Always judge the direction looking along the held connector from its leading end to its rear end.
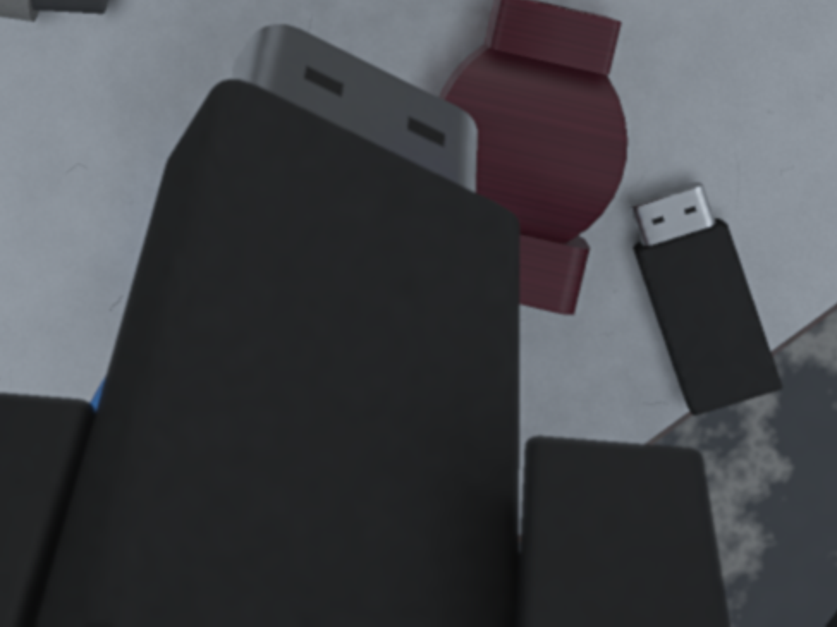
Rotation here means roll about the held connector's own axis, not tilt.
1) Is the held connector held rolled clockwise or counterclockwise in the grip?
Counterclockwise

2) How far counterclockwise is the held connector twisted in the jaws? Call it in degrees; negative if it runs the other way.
+31
